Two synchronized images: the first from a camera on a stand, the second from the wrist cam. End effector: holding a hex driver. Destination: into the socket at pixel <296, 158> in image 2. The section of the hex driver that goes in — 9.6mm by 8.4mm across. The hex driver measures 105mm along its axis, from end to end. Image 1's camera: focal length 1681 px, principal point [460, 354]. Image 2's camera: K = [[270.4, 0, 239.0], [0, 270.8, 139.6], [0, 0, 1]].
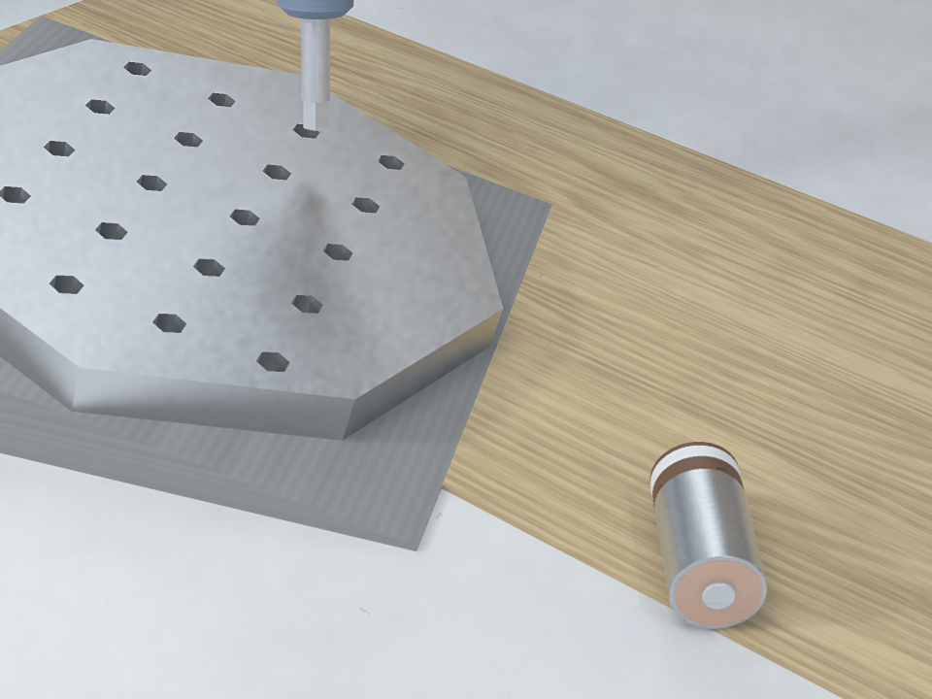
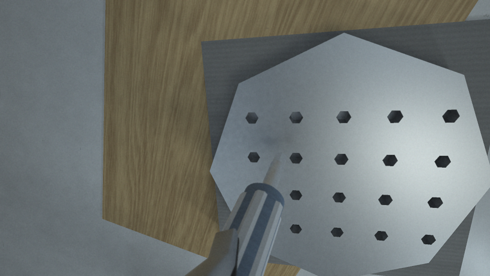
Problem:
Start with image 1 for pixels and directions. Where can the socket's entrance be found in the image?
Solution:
[277, 172]

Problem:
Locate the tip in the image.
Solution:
[315, 127]

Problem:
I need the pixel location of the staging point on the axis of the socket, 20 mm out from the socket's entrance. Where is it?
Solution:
[289, 122]

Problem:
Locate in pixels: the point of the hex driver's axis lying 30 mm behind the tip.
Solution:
[315, 40]

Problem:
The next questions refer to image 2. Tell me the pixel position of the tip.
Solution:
[281, 156]

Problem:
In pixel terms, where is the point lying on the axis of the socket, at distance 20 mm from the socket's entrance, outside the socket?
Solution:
[295, 168]

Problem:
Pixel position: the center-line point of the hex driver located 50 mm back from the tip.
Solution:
[259, 208]

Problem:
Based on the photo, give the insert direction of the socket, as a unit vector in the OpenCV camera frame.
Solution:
[0.21, -0.31, 0.93]

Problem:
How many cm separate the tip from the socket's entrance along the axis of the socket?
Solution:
1.6 cm

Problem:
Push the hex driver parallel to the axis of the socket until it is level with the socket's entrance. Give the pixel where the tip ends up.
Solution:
[282, 149]

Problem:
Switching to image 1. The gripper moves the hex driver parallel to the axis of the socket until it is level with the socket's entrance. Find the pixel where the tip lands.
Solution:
[305, 166]

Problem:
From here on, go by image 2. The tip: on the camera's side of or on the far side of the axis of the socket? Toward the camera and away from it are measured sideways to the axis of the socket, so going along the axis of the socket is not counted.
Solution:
Camera's side

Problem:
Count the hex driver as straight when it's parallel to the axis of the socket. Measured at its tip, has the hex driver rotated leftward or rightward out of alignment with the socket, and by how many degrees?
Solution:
Rightward, 9°

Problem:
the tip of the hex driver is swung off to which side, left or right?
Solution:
right

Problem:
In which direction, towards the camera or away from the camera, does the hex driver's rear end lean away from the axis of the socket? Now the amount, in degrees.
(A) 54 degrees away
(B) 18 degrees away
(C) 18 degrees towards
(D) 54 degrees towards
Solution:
B

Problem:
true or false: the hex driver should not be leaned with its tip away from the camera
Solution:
false

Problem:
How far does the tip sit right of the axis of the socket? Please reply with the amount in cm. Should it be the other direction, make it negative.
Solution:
-1.1

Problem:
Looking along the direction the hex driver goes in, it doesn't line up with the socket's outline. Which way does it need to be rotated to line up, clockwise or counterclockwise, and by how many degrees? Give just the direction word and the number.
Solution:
clockwise 14

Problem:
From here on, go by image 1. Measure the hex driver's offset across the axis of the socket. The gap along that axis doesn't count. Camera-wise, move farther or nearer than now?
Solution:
Nearer

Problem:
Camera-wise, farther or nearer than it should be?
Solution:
Farther

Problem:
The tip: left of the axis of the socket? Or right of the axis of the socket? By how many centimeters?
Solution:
Right, 0.9 cm
